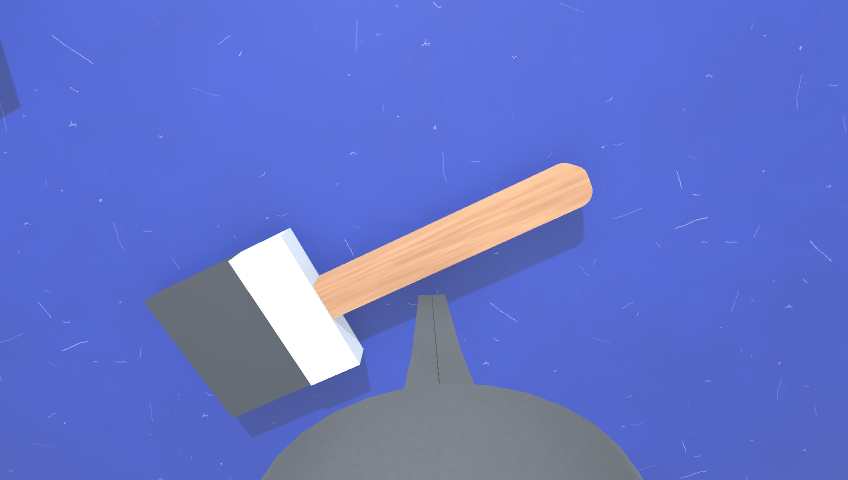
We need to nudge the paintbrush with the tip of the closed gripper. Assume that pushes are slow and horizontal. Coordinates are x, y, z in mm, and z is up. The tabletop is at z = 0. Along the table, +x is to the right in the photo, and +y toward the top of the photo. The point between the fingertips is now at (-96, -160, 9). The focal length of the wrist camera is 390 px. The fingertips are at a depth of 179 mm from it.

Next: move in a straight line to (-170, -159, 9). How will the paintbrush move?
It slides along with almost no turn.

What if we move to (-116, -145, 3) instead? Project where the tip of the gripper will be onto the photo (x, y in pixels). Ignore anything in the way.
(386, 269)

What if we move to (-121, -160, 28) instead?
(372, 325)

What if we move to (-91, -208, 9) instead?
(441, 392)
